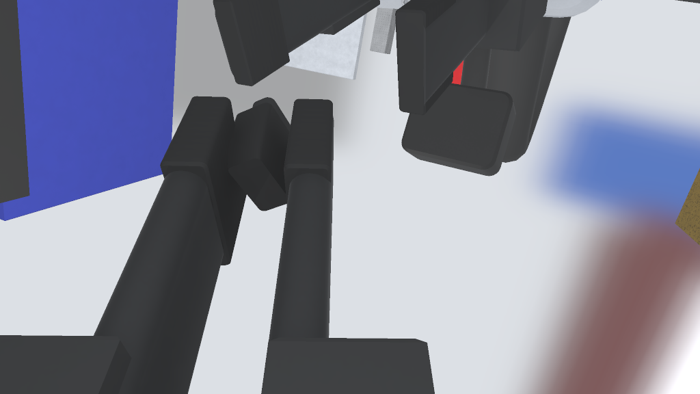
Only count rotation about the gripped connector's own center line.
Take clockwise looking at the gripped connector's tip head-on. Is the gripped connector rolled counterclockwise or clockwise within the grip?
clockwise
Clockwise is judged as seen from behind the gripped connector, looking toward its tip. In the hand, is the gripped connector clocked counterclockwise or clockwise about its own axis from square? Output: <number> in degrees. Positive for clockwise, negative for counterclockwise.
-26
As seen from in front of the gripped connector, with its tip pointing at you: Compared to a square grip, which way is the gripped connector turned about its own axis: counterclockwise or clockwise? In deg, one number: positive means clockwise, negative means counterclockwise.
+26
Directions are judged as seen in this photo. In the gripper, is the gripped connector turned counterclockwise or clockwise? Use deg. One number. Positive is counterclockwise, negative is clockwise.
+26
